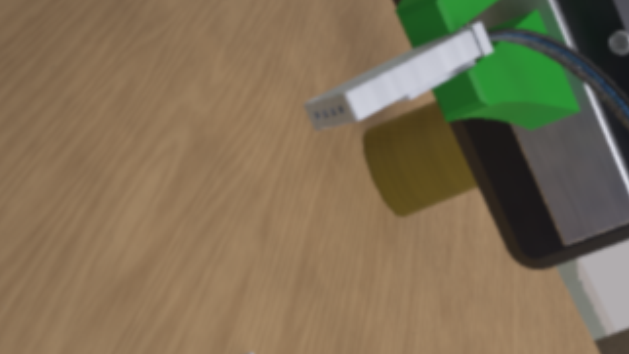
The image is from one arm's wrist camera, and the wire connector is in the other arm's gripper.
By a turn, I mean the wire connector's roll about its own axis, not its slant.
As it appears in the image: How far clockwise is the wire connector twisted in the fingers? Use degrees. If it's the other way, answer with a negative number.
2

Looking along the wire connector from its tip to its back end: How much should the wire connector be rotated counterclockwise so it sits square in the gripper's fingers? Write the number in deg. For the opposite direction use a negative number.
2
